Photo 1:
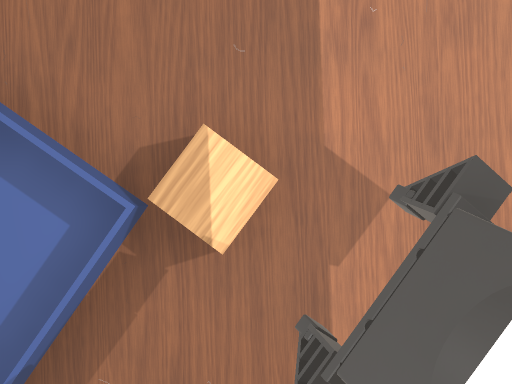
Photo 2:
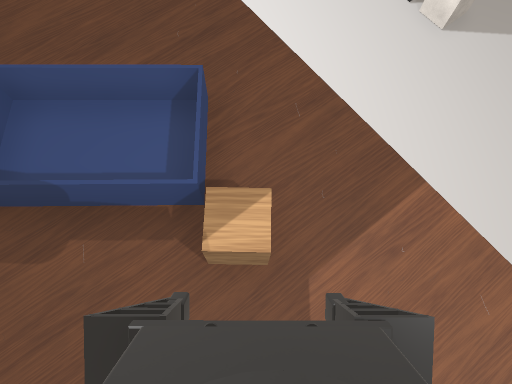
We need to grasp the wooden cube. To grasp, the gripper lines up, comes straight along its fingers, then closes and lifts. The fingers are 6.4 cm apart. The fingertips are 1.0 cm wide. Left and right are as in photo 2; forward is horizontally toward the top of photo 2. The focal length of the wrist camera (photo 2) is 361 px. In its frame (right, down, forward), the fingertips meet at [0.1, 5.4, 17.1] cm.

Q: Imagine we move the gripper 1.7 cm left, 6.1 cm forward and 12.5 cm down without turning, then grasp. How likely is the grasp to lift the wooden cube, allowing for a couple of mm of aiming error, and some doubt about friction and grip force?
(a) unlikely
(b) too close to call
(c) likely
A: b

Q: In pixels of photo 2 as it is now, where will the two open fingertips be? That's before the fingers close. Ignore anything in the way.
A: [195, 242] and [270, 242]

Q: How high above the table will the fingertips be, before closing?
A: 4.1 cm

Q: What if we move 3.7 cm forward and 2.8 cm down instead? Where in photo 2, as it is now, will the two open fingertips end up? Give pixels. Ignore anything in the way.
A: [201, 242] and [311, 243]

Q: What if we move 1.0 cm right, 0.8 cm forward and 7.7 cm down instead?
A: [222, 301] and [316, 301]

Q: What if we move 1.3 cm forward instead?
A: [191, 278] and [323, 278]

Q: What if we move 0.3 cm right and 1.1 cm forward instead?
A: [197, 282] and [330, 283]
